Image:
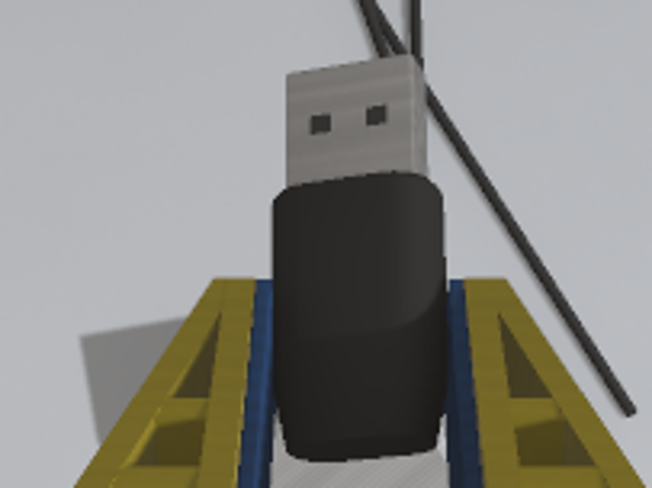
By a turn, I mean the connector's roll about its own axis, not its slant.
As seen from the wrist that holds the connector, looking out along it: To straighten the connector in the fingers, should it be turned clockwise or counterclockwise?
Clockwise

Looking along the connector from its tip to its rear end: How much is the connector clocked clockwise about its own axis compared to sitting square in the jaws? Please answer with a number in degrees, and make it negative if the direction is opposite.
19
